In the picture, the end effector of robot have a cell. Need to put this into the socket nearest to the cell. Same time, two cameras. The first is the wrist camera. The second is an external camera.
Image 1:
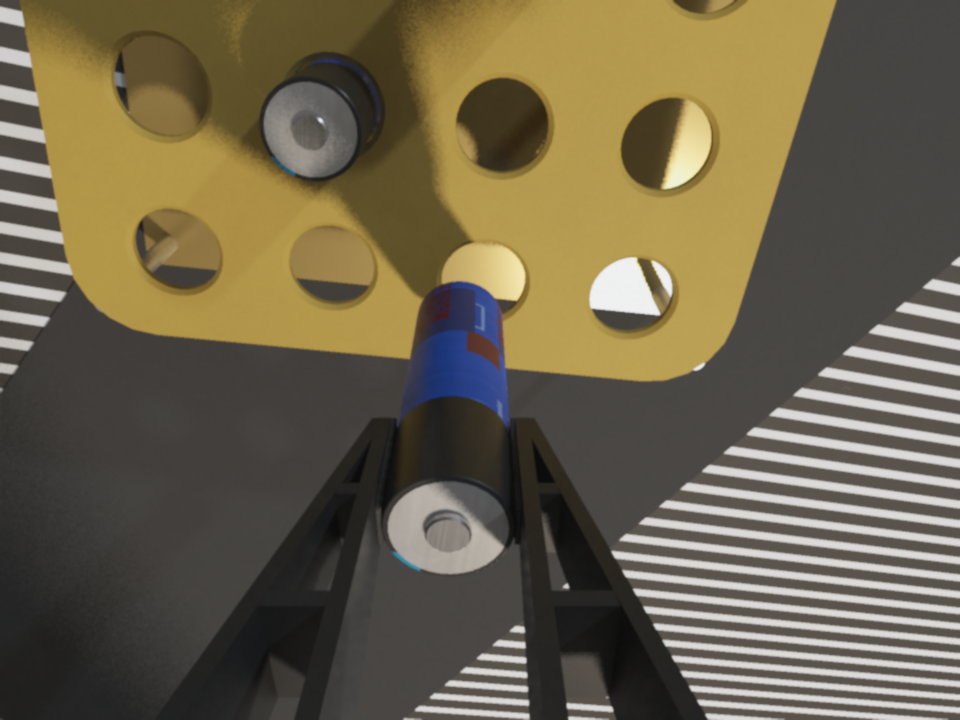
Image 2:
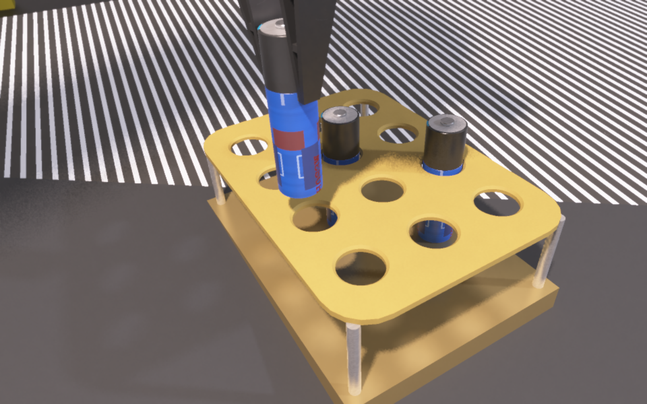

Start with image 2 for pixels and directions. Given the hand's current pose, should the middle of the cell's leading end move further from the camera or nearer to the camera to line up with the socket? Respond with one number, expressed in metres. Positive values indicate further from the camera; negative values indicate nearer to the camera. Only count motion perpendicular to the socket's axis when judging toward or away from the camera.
-0.0030
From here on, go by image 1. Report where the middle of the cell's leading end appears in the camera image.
x=459, y=319
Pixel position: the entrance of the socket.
x=483, y=283
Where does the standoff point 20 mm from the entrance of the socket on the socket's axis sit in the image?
x=483, y=321
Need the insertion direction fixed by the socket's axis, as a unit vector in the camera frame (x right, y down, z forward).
[0.00, -0.49, 0.87]
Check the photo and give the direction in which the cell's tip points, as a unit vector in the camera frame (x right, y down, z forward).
[0.00, -0.49, 0.87]
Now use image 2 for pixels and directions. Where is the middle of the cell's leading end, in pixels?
x=300, y=185
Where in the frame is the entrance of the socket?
x=314, y=215
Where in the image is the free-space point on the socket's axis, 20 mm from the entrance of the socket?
x=311, y=176
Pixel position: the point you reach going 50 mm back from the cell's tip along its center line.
x=289, y=69
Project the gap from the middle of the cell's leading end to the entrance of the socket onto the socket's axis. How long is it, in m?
0.0139 m
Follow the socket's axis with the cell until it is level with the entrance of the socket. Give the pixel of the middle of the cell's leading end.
x=303, y=211
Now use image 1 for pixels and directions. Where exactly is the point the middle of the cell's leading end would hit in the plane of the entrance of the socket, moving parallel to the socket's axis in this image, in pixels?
x=461, y=293
